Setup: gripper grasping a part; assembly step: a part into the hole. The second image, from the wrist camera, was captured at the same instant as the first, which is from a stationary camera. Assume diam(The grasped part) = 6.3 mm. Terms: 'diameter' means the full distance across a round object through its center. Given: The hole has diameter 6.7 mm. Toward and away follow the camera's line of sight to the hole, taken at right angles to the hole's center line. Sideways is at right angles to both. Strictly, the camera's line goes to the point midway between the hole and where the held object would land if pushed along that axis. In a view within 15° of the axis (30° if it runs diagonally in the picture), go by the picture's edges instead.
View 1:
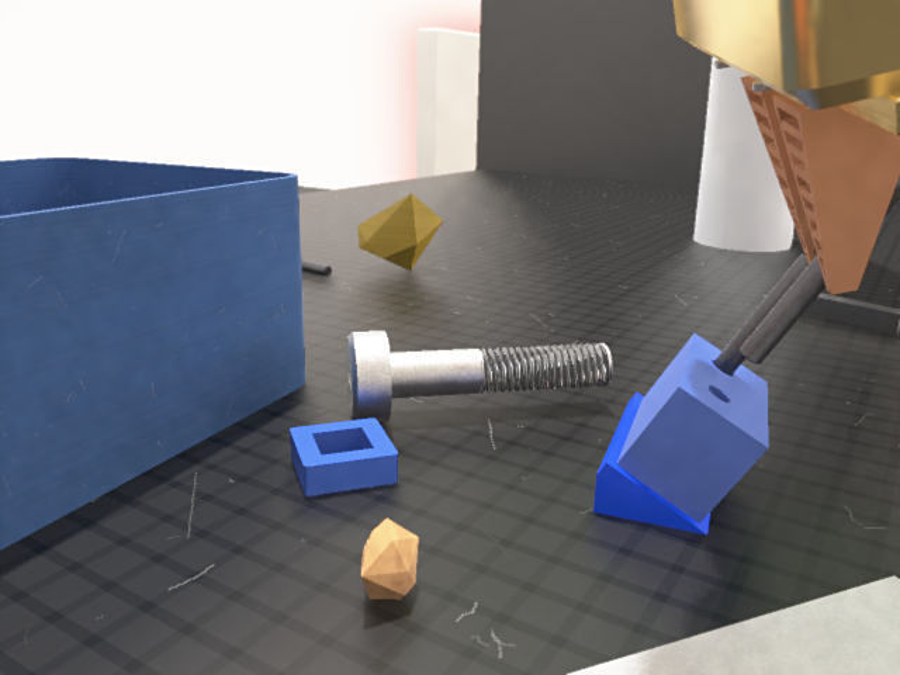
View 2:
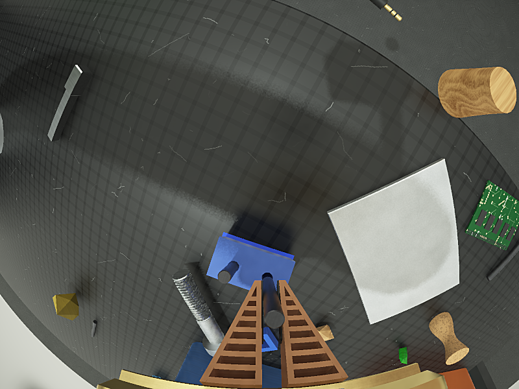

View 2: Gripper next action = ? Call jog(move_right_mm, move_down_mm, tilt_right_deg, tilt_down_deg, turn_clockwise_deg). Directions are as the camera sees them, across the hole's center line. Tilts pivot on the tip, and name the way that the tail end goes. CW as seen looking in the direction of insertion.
jog(0.0, -0.1, 0, 0, 0)
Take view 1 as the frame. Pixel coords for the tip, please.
(749, 357)
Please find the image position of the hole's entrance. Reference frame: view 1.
(719, 393)
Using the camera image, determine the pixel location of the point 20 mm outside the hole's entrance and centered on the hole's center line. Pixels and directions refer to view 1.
(768, 335)
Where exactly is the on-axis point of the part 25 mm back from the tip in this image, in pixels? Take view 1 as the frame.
(814, 278)
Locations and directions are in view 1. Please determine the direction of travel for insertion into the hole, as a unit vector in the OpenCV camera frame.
[-0.47, 0.77, 0.43]
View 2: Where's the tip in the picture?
(267, 282)
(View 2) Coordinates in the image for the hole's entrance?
(267, 277)
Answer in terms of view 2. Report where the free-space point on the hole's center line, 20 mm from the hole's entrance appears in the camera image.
(268, 284)
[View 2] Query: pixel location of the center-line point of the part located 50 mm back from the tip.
(272, 308)
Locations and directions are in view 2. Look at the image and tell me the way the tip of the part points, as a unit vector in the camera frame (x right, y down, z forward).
[0.00, 0.17, 0.98]
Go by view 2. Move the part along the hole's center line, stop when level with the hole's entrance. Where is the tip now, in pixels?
(267, 278)
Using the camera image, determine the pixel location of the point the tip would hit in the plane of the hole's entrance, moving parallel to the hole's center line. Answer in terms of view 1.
(718, 393)
